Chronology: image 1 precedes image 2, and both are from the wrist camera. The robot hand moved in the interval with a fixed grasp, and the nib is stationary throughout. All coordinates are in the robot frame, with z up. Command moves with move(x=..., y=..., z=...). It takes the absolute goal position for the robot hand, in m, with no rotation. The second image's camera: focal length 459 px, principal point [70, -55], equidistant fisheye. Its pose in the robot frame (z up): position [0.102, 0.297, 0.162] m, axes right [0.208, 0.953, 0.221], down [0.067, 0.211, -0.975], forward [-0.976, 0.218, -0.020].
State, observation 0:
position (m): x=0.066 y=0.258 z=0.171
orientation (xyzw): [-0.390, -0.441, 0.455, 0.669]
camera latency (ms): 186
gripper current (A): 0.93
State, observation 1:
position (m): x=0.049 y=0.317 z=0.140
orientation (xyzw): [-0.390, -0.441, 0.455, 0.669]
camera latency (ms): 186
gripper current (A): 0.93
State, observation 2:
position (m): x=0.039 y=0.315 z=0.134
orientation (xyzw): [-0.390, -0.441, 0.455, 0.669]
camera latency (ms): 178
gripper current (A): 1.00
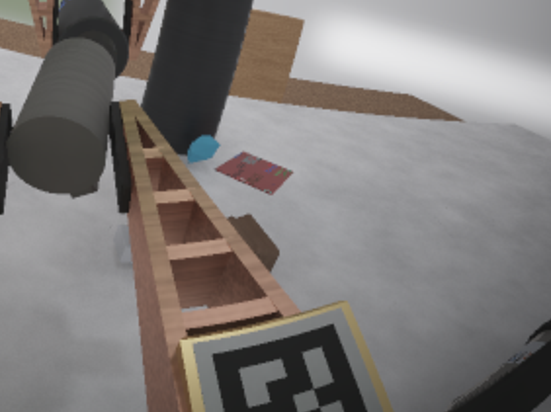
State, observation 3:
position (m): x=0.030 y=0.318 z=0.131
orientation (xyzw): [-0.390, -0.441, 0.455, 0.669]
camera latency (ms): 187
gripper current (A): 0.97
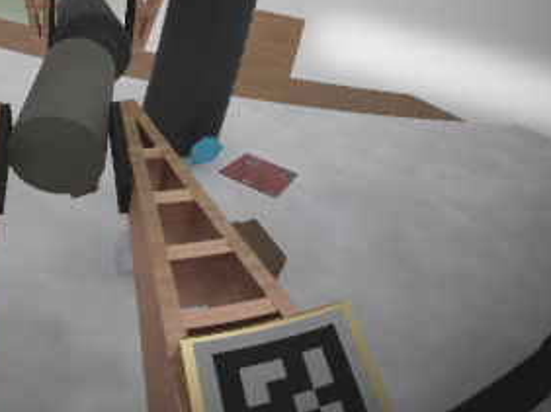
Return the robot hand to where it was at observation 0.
move(x=0.066, y=0.258, z=0.171)
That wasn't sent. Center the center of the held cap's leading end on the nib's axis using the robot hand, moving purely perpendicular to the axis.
move(x=0.031, y=0.322, z=0.132)
